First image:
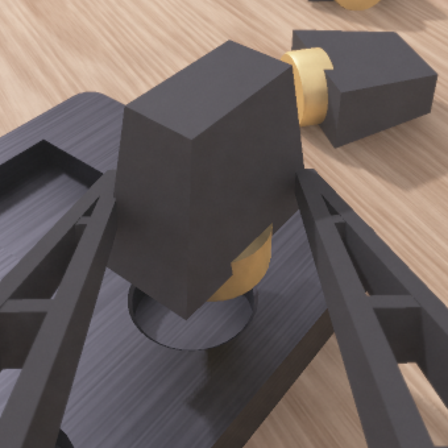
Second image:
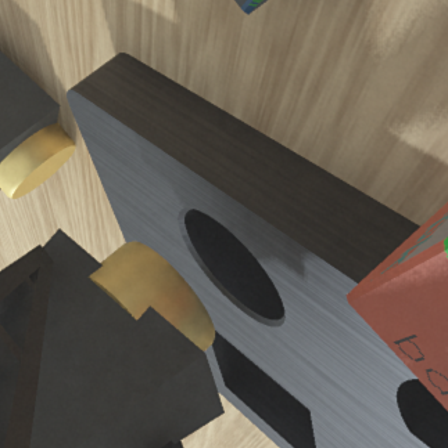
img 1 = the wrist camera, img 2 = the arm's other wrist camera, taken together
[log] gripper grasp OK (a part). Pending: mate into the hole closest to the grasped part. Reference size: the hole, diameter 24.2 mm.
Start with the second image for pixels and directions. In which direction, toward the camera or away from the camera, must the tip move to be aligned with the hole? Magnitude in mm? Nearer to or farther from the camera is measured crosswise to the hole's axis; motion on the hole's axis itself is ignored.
1.3 mm away
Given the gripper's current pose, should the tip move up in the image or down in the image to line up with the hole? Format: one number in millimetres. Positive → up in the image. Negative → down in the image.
-3.5
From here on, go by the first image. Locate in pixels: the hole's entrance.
[193, 295]
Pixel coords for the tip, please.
[212, 257]
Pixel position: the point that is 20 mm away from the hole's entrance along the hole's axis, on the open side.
[191, 220]
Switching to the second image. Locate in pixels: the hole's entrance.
[229, 268]
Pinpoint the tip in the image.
[170, 291]
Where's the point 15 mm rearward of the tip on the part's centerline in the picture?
[102, 349]
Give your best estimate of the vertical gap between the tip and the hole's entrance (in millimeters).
10.7
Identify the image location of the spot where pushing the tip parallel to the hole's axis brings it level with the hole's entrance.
[217, 251]
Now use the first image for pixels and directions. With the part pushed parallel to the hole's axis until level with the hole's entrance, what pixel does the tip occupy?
[212, 295]
